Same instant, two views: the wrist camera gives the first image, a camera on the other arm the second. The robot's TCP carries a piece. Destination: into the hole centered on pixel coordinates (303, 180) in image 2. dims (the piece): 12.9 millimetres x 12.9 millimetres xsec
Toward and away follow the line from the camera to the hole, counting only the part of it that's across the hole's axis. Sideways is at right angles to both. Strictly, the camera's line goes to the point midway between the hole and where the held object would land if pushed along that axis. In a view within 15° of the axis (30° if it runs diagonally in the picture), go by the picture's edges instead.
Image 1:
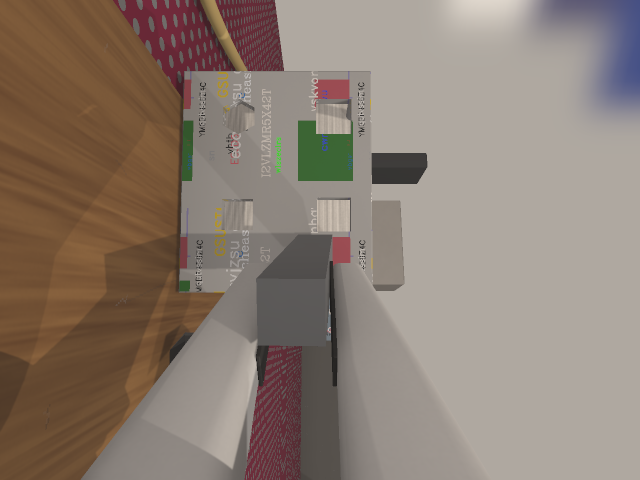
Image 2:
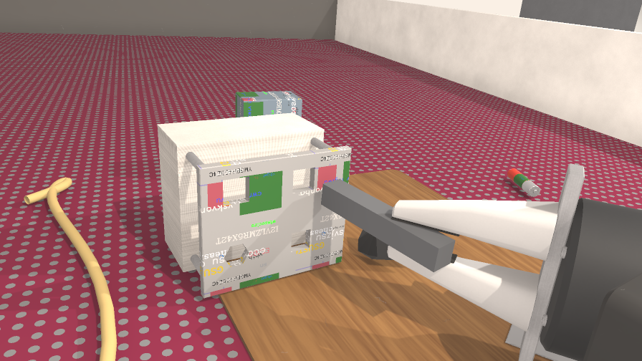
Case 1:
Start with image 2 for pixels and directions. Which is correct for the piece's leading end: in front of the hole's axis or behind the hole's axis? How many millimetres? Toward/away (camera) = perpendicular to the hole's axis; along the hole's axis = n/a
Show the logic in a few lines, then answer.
Tip at (330, 191), hole at (303, 180)
Gap along the axis ≈ 5.3 mm
Pushed straight in, it lands at (325, 188)
Its miss has a component of 22.2 px away from the viewer
Scale that way ≈ 1.39 px/mm
Offset = 22.2 / 1.39 = 16.0 mm
Final answer: Behind, 16.0 mm
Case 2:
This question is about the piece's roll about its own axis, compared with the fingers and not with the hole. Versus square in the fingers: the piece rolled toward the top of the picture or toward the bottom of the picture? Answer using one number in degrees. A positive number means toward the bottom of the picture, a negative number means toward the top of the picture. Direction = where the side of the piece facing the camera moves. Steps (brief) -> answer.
Across its tip, its midline runs from (329, 201) to (331, 181)
Square in the fingers, that would run from (329, 201) to (331, 181)
So it's rolled about 0°
Final answer: 0
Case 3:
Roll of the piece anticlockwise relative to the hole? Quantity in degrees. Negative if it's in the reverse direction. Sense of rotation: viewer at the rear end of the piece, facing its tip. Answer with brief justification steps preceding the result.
Across its tip, its midline runs from (329, 201) to (331, 181)
Matched to the hole, that would run from (329, 201) to (331, 181)
So it's rolled about 0°
Final answer: 0
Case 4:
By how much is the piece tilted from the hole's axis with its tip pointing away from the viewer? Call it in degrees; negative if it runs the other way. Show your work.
Tip at (330, 191)
50 mm back along its center line: (396, 229)
If it were straight, that would be at (383, 229)
The difference has a component of 12.0 px away from the viewer
At about 1.37 px/mm, that's 12.0 / 1.37 = 8.8 mm
Its rear end leans asin(8.8 / 50) = 10° that way, so its tip points toward the viewer
Final answer: -10
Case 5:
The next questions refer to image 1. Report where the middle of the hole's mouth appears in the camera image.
(333, 214)
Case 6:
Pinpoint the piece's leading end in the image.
(315, 251)
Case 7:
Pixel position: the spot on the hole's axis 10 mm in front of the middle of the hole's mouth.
(334, 211)
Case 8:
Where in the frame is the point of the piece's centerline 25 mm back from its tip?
(311, 262)
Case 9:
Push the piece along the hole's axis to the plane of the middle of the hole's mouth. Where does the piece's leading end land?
(315, 251)
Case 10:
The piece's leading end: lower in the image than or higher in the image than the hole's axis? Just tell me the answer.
Lower
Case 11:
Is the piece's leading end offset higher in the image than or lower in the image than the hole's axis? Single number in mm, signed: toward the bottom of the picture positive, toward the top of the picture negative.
14.7
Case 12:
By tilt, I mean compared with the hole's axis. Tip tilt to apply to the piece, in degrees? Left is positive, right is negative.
+3°
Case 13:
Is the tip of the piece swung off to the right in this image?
Yes.
